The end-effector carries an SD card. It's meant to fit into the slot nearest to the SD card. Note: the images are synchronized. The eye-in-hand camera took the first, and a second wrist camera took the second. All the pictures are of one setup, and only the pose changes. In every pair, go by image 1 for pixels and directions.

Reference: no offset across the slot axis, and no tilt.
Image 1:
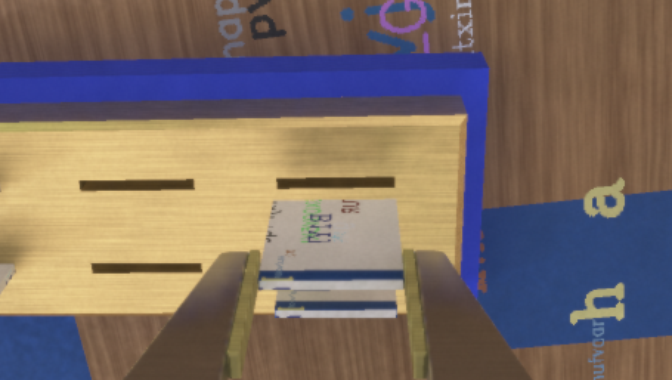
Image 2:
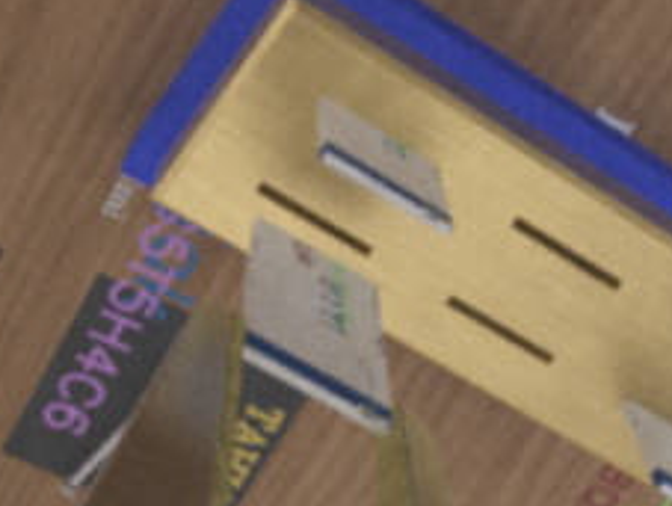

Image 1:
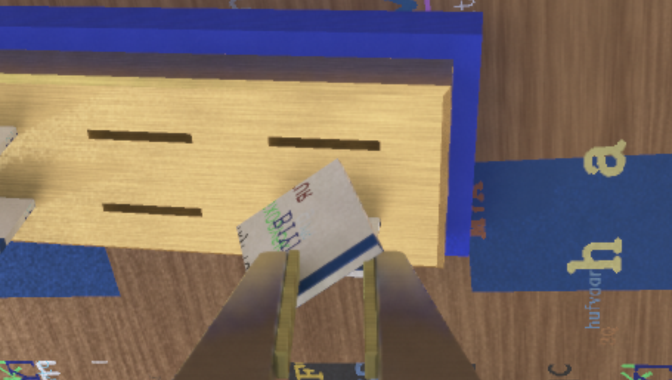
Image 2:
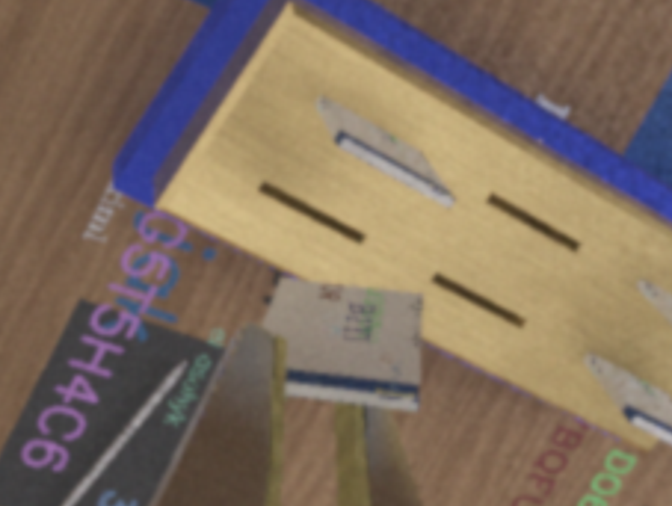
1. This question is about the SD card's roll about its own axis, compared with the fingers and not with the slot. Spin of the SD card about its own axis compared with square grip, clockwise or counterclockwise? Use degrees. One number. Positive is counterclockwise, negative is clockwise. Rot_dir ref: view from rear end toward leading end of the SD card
31
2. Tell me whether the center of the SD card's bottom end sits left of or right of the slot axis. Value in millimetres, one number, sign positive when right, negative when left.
-3
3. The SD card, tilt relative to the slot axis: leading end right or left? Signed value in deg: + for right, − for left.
-18
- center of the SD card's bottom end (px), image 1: (289, 196)
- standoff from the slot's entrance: 23 mm
